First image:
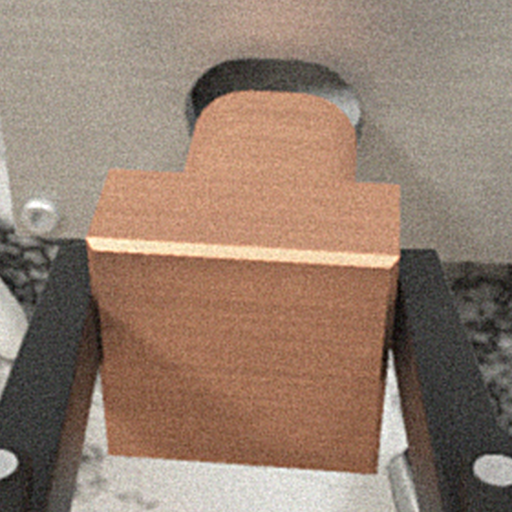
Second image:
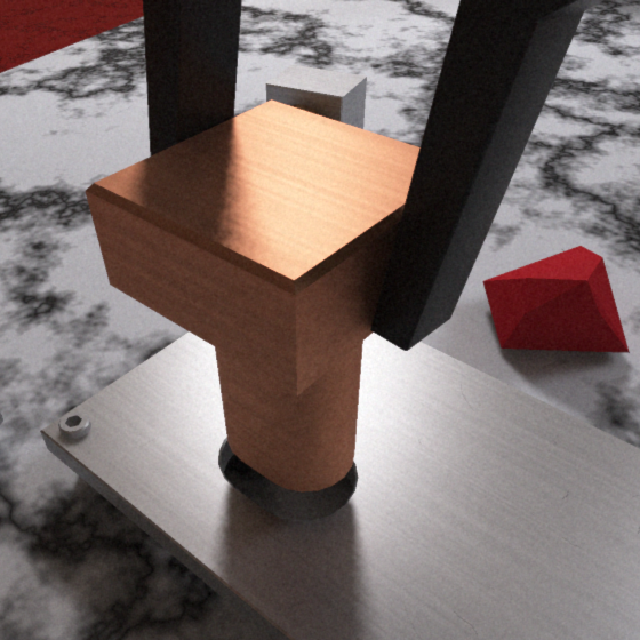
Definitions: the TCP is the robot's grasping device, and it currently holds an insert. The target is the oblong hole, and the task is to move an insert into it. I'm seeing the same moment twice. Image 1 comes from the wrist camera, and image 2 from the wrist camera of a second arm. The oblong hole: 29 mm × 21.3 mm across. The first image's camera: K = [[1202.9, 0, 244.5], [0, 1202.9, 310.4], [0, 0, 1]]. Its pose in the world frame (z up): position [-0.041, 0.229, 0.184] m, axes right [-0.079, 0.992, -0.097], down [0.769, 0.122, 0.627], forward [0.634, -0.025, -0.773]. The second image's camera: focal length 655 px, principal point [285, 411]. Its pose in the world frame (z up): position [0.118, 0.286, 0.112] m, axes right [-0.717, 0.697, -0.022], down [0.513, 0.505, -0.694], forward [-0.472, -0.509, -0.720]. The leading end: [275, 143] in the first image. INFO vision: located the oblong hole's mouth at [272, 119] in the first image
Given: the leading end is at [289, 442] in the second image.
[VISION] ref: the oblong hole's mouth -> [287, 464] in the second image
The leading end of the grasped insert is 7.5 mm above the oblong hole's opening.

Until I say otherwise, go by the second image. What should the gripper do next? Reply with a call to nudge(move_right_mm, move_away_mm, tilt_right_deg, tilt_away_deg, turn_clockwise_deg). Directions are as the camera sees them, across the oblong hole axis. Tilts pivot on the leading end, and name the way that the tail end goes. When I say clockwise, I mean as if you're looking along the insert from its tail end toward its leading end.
nudge(-0.7, 0.6, 0, 0, 0)
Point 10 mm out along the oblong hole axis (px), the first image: [268, 151]
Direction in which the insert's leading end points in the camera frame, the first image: [0.10, -0.63, 0.77]
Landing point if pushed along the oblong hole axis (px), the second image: [290, 466]
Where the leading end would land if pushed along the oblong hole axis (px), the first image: [278, 119]
